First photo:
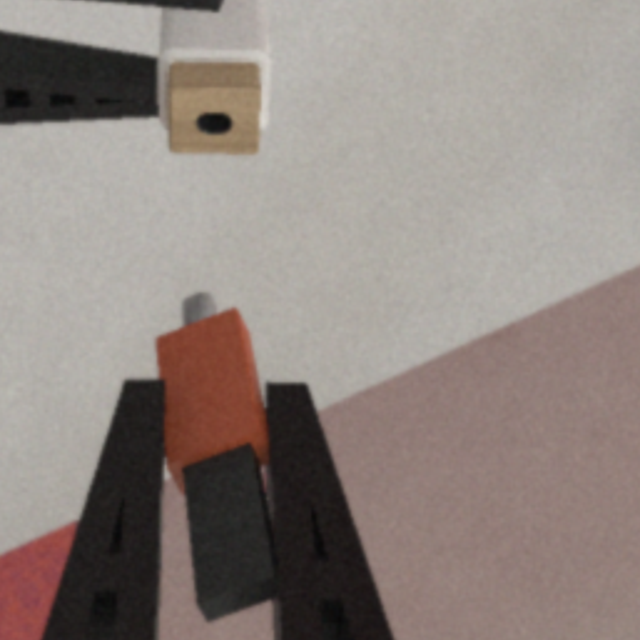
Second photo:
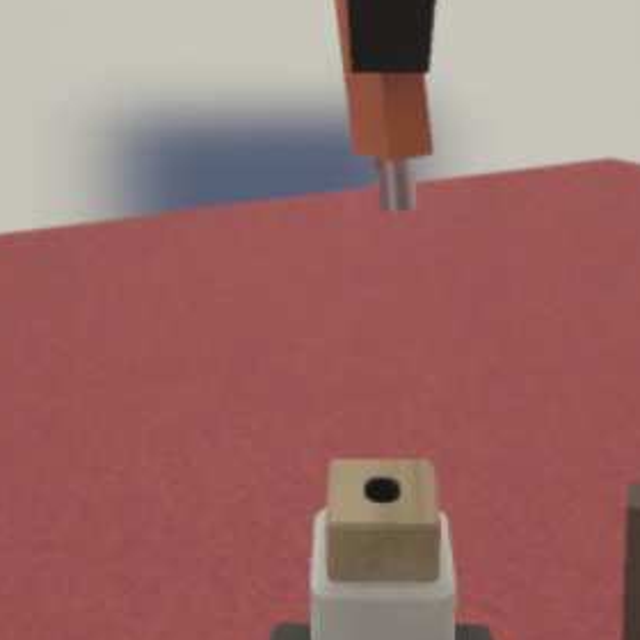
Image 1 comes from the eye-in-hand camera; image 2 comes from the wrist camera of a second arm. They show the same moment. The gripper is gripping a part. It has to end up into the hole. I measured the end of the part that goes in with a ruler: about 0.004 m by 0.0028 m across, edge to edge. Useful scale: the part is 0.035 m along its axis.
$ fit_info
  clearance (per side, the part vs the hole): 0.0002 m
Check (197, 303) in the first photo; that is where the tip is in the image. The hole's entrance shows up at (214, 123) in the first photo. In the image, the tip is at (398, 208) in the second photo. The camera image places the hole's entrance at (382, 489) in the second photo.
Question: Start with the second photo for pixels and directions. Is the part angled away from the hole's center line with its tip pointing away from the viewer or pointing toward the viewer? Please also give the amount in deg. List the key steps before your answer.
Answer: If it were straight, the part would be seen about 73° from end-on
It's seen about 79° from end-on
Its rear end leans 79 - 73 = 6° away from the viewer, so its tip points toward the viewer
So: Toward, 6°
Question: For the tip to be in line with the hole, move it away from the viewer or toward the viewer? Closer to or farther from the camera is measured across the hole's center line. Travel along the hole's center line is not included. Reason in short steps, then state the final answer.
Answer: The second photo: tip at (398, 208), hole at (382, 489)
The first photo: tip at (197, 303), hole at (214, 123)
Let g be the gap along the axis, d the offset away from the second photo's camera, and s the offset to the right in the second photo
s ≈ 1.4 mm
In the second photo it looks 23.8 mm out along the axis: 0.85 g + 0.53 d = 23.8
In the first photo it looks -2.0 mm across the axis (right is positive): 1.0 d - 0.05 s = -2.0
Solving: g = 29.2 mm, d = -1.9 mm
So: Away
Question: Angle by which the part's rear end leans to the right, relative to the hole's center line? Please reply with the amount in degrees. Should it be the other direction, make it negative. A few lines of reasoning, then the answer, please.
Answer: Tip at (398, 208)
10 mm back along its center line: (385, 97)
If it were straight, that would be at (399, 97)
The difference has a component of 14.0 px to the left
At about 11.53 px/mm, that's 14.0 / 11.53 = 1.2 mm
Its rear end leans asin(1.2 / 10) = 7° that way, so its tip points to the right
So: -7
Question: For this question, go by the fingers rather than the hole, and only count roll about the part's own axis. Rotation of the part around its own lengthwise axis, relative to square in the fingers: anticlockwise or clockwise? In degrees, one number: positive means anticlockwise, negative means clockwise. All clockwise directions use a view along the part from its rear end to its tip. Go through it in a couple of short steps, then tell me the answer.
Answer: Across its tip, its midline runs from (384, 211) to (412, 205)
Square in the fingers, that would run from (383, 210) to (414, 206)
So it's rolled about 23° anticlockwise
So: 23
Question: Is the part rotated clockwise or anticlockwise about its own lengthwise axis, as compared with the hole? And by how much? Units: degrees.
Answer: Anticlockwise, 22°
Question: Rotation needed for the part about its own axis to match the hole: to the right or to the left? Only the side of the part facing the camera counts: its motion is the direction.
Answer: Left
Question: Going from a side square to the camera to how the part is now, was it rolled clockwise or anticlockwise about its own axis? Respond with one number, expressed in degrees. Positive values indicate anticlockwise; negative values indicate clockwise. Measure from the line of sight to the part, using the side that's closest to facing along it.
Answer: 23
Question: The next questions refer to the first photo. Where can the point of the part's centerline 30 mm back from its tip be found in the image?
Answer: (233, 548)
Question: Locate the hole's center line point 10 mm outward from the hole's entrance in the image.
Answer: (214, 175)
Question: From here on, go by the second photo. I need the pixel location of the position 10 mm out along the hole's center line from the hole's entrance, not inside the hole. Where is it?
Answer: (382, 395)
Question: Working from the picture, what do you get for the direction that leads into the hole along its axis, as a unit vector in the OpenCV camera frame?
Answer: [0.01, 0.97, 0.25]
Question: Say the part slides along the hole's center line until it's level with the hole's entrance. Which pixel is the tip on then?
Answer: (396, 500)
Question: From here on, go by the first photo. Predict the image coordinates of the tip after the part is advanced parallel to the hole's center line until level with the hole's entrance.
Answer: (199, 131)
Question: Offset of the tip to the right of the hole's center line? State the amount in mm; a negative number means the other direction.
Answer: -2.0
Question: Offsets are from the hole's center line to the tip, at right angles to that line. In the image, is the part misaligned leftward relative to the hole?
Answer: Yes
